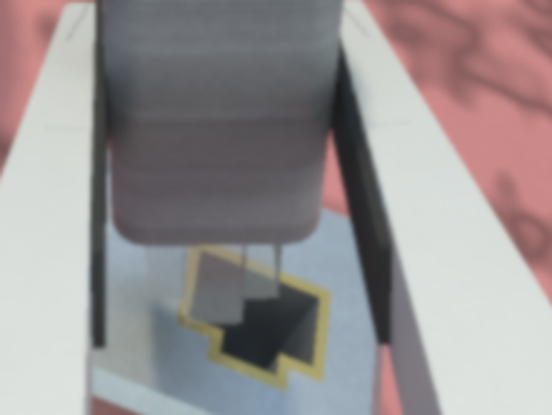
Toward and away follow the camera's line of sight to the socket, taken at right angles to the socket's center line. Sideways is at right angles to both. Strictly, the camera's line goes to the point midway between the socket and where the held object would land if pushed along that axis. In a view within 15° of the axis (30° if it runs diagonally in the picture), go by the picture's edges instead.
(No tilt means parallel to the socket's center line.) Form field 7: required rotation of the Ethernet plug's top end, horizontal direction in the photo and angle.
Right, 15°
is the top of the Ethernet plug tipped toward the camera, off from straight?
yes
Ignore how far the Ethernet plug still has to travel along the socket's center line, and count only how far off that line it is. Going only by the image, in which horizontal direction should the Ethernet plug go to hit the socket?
Rightward
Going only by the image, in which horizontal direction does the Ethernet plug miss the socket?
Leftward
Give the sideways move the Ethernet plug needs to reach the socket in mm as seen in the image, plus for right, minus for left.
+5.4 mm
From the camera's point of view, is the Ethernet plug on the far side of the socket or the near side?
The near side
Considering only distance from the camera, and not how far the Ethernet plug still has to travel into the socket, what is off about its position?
It is too close to the camera
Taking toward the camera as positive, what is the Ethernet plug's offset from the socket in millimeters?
4.0 mm
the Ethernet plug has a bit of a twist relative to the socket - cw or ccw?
ccw
